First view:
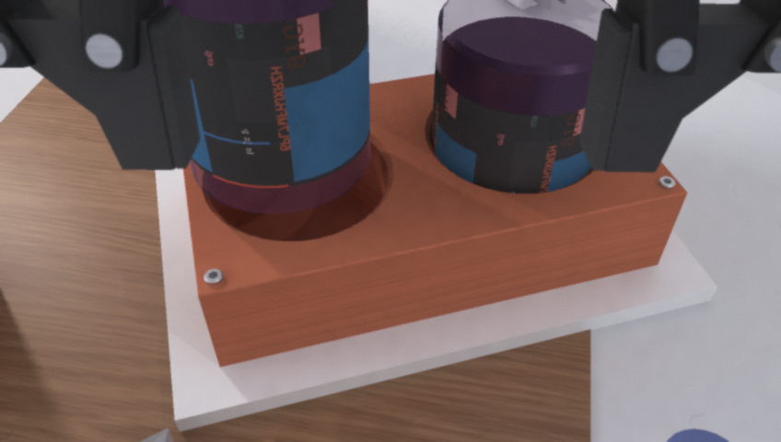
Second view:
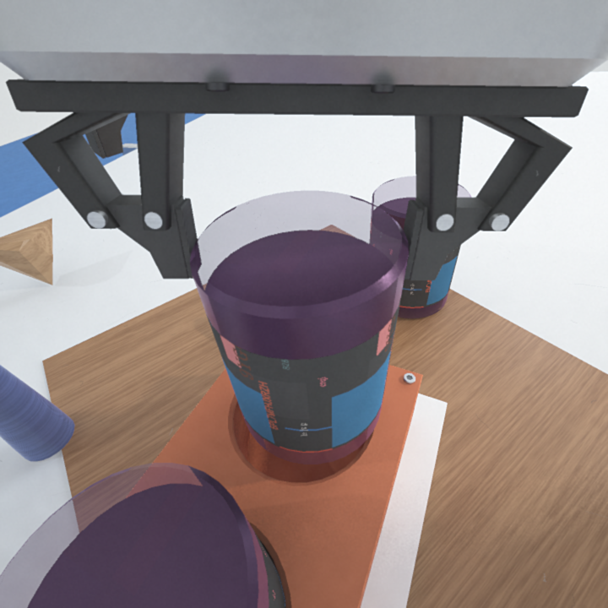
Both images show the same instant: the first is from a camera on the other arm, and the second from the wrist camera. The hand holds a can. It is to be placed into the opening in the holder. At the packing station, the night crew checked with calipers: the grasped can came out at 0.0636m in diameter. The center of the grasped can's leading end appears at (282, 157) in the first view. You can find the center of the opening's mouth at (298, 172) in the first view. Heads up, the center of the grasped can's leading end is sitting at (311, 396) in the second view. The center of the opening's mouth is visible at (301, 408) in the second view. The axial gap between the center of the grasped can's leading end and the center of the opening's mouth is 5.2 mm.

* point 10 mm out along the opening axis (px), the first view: (296, 150)
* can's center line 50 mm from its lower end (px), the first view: (266, 31)
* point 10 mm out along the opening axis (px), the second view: (299, 396)
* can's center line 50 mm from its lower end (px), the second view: (305, 322)
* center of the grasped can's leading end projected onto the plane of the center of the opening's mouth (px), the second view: (312, 402)
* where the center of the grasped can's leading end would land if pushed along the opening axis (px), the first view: (284, 168)

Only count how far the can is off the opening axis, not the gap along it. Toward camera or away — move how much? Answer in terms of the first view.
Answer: 3 mm toward the camera.

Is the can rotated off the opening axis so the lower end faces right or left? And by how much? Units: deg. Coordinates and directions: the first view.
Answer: left, 1°

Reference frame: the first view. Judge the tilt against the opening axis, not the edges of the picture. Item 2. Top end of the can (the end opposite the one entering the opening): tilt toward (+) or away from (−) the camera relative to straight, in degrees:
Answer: -2°

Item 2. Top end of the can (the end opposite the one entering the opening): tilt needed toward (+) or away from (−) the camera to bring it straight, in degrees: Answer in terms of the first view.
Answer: 2°
